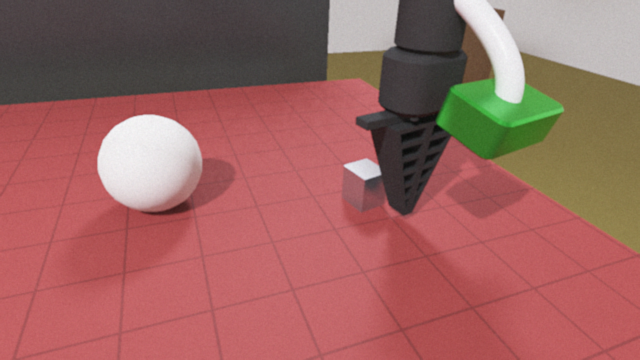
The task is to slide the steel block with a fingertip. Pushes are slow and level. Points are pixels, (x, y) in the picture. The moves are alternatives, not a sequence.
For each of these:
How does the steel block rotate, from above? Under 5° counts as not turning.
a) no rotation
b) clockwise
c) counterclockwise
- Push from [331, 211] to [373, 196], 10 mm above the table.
c
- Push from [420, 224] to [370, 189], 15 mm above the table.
a
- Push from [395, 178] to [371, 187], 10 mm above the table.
a
